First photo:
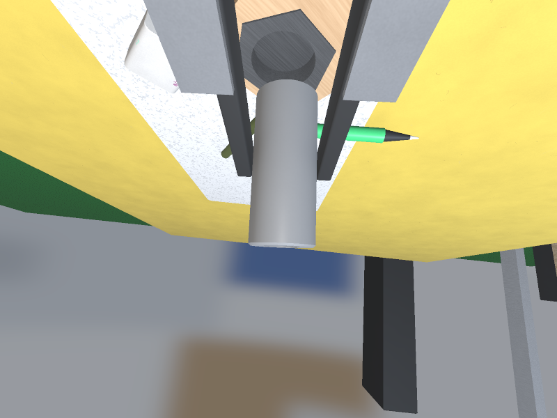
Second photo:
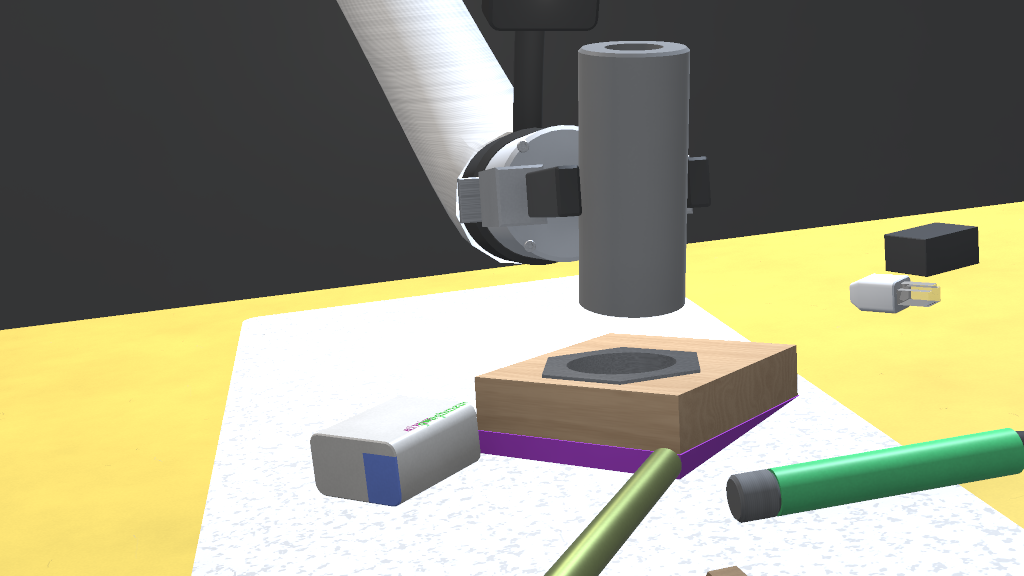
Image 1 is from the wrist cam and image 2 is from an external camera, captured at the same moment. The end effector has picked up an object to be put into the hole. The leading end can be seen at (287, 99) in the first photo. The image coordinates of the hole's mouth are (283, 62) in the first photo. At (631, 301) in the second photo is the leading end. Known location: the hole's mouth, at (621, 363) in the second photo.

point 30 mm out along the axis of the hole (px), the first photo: (281, 103)
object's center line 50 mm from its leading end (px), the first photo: (284, 182)
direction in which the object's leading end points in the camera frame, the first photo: [0.04, -0.99, 0.16]
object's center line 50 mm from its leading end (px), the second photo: (633, 156)
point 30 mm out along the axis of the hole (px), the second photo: (617, 276)
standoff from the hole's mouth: 22.1 mm
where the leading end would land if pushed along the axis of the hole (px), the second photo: (634, 365)
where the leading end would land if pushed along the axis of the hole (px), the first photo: (288, 70)
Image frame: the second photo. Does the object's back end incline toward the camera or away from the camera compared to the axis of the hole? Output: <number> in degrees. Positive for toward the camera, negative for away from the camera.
9
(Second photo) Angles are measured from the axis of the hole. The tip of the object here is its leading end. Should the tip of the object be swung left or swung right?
It should be swung right.
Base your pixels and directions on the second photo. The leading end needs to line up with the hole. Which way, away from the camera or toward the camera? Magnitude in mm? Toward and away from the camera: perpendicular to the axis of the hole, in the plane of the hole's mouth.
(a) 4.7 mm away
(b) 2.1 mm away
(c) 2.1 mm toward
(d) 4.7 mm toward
a
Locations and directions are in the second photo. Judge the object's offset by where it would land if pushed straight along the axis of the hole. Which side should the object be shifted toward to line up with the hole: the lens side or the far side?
the far side
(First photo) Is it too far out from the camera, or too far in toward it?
Too far out from the camera, 5.6 mm.
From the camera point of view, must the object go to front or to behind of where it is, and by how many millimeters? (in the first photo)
To front, 5.6 mm
